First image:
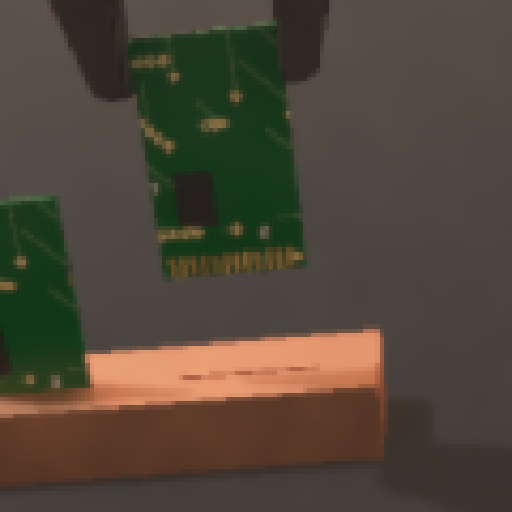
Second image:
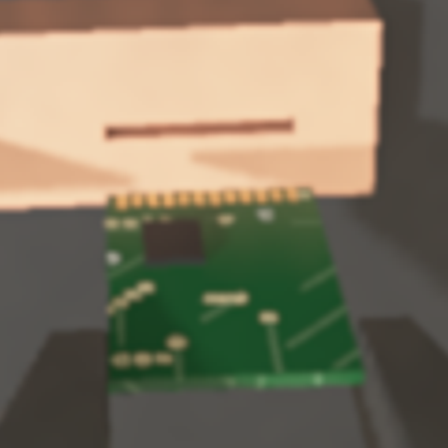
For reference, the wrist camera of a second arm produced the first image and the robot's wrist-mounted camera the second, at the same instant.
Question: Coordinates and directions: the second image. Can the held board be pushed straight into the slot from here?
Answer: Yes. It's lined up and straight, so guide it straight in.

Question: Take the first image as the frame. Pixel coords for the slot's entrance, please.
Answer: (249, 372)

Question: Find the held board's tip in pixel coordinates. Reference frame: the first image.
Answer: (235, 272)

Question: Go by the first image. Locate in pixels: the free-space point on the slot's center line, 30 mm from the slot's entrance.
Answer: (228, 222)

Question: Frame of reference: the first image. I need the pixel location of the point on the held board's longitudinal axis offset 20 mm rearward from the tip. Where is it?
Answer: (221, 167)

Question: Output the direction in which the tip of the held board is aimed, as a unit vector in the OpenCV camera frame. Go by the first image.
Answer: [0.12, 0.85, 0.51]

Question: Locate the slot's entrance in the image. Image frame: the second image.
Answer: (199, 130)

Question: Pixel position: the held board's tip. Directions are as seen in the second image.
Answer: (209, 194)

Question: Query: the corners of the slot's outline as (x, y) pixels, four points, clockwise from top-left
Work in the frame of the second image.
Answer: (104, 127), (294, 119), (294, 132), (104, 140)

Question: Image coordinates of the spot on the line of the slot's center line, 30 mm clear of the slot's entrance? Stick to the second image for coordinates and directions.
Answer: (214, 230)

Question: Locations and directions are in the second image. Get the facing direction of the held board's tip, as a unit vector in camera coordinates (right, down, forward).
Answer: [-0.02, -0.46, 0.89]

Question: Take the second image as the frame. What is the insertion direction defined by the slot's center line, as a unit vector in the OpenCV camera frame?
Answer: [-0.02, -0.47, 0.88]

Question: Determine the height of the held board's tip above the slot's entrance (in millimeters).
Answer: 20.3

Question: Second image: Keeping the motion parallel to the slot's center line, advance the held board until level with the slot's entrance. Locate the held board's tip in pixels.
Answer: (199, 129)

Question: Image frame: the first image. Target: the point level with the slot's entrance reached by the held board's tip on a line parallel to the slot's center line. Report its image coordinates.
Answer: (249, 372)
